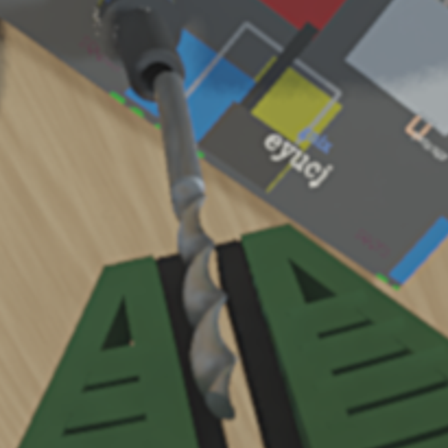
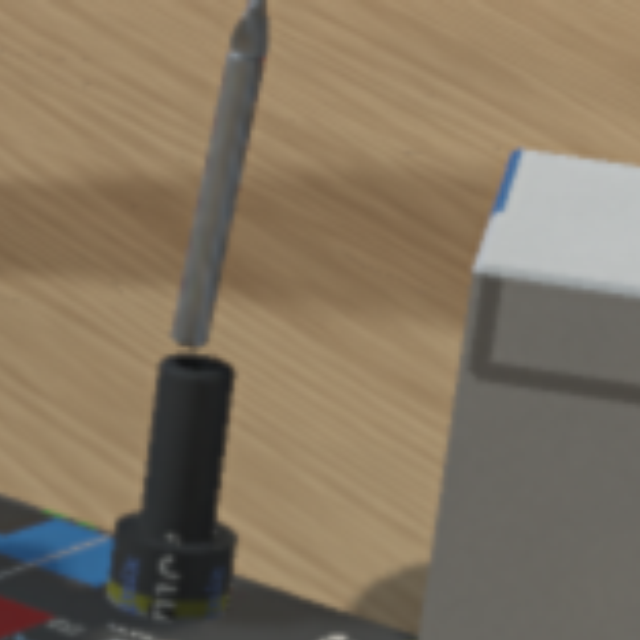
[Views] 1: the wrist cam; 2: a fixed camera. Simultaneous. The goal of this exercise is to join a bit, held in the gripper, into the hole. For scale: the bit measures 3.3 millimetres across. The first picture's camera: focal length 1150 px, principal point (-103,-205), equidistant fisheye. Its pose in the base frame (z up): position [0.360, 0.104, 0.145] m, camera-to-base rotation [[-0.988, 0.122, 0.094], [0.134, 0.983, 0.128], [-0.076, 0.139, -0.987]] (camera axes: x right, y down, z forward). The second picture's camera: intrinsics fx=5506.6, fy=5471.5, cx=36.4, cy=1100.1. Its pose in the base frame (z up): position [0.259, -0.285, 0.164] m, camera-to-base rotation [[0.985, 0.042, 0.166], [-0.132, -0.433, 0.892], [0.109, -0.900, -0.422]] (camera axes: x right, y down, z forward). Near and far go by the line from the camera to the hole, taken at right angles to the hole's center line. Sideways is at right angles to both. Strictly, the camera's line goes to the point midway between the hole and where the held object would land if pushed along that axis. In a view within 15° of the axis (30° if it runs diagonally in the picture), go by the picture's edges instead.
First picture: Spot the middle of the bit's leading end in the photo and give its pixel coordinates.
(168,84)
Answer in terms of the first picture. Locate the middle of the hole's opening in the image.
(157,77)
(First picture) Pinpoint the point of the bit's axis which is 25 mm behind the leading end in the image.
(187,191)
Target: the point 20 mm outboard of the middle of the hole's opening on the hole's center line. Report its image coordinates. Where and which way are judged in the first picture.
(185,154)
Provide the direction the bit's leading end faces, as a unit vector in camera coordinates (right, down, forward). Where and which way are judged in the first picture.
[0.15, -0.15, 0.98]
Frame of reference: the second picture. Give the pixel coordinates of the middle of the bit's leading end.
(188,343)
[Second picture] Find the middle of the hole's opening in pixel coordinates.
(197,363)
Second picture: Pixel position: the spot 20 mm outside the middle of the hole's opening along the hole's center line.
(226,134)
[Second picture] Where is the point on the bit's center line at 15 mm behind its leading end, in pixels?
(222,172)
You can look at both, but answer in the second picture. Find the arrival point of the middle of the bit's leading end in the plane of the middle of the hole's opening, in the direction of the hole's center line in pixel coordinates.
(185,361)
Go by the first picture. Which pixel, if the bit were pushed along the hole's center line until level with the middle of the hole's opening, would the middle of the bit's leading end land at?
(166,78)
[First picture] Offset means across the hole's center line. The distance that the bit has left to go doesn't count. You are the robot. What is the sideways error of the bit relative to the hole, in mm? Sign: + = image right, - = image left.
+1 mm
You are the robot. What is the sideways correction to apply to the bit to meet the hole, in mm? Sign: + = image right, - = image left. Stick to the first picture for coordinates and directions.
-1 mm
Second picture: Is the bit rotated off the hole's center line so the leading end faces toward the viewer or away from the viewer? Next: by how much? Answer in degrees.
1° toward
